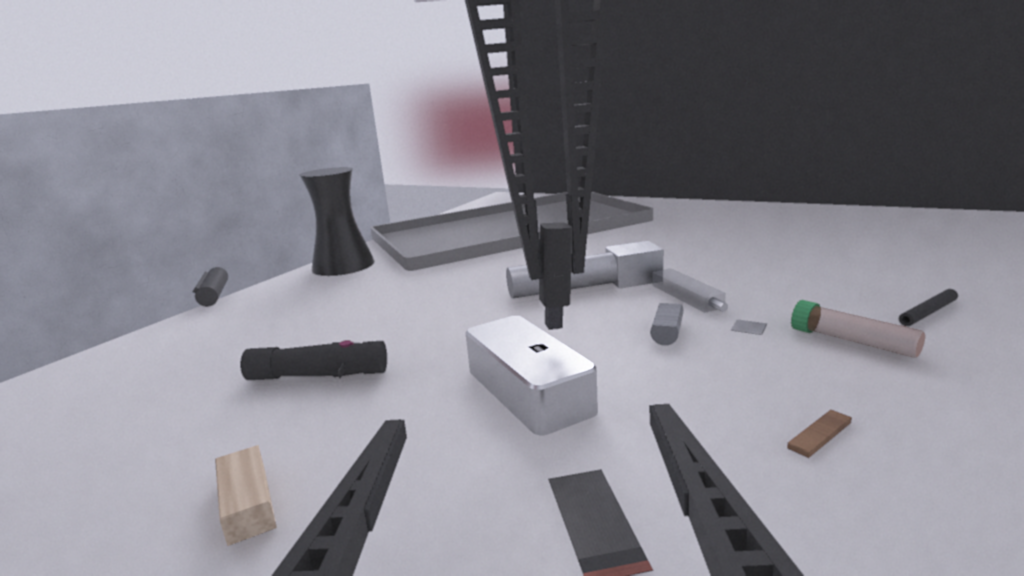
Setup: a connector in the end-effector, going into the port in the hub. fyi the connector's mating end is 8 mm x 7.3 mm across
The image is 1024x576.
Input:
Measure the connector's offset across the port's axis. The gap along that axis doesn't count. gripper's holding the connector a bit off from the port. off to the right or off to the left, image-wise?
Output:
to the right

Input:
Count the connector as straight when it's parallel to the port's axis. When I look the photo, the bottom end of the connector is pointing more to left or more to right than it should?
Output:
left

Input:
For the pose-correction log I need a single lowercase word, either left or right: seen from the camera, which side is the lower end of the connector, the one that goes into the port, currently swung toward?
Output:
left

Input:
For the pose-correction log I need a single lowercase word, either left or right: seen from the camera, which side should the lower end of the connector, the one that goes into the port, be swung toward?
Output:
right

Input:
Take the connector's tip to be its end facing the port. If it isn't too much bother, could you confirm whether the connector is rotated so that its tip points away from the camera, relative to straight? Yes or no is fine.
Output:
No

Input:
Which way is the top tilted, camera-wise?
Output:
Away from the camera.

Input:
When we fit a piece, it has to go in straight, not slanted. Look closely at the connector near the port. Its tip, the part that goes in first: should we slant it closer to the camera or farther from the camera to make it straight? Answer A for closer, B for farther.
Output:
B
